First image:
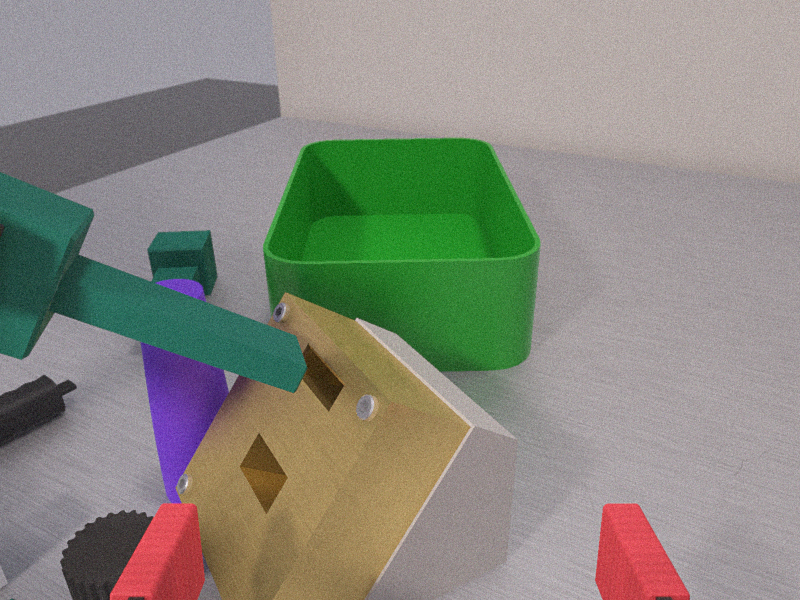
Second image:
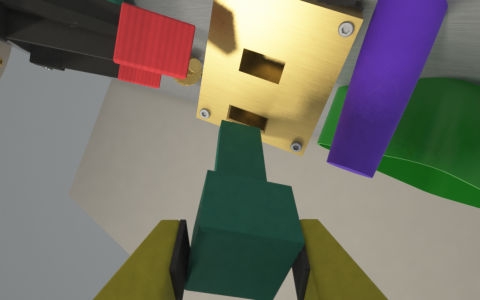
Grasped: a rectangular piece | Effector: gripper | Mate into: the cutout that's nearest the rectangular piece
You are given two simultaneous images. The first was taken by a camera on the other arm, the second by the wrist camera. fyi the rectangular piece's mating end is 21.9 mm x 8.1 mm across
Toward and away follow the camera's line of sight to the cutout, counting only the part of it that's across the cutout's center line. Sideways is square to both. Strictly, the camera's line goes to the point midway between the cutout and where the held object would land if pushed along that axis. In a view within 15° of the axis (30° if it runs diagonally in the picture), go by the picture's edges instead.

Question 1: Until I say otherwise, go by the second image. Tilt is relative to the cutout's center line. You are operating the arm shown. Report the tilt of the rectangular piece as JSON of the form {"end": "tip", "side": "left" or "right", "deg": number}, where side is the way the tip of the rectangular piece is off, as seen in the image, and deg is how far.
{"end": "tip", "side": "left", "deg": 15.5}
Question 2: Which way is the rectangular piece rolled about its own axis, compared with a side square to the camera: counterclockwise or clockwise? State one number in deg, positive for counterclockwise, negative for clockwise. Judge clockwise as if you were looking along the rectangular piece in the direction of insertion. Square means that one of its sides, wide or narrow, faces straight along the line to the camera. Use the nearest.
-14.4
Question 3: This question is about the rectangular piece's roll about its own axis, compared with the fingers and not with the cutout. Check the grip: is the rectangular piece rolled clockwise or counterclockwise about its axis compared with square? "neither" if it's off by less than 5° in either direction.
clockwise
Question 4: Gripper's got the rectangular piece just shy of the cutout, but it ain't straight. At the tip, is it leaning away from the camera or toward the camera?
Away
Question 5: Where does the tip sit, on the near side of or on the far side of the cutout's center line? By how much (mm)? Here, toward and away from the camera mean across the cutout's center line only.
far side, 3 mm
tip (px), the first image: (297, 363)
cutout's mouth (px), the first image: (316, 378)
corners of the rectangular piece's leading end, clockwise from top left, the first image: (297, 339), (307, 368), (296, 391), (287, 359)
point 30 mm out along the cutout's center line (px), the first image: (225, 349)
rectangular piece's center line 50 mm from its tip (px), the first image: (112, 297)
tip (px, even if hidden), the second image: (239, 129)
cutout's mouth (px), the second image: (247, 119)
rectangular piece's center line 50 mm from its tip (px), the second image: (239, 187)
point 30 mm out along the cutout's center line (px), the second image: (230, 145)
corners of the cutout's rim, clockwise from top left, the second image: (230, 106), (267, 119), (263, 131), (227, 118)
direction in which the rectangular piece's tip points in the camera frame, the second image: [0.00, -0.54, 0.84]
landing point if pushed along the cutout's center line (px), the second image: (244, 122)
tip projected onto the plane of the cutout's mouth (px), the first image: (323, 372)
